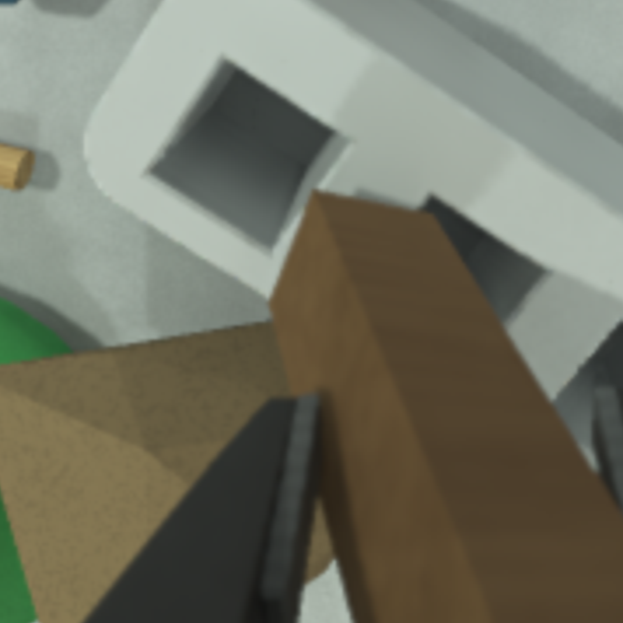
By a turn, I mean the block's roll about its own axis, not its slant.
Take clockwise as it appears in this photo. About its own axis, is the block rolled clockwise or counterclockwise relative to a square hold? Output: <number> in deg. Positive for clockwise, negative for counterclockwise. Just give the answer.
25
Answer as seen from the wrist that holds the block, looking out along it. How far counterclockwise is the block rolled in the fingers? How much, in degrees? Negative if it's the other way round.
-25
